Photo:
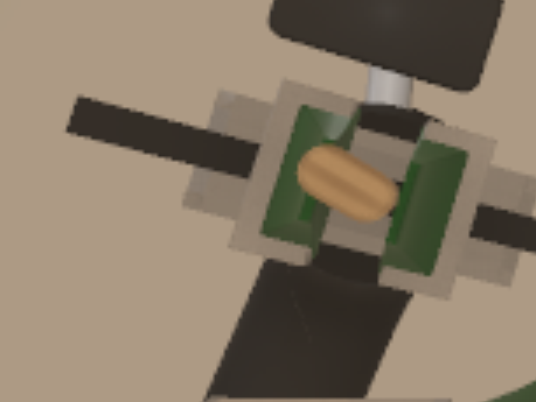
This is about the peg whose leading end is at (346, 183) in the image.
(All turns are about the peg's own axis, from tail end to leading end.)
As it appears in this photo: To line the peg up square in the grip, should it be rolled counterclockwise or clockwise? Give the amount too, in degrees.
16.6° counterclockwise
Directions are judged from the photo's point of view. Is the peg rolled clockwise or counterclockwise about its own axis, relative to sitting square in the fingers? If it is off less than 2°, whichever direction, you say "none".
clockwise
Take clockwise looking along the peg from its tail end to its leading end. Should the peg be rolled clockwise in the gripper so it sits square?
yes
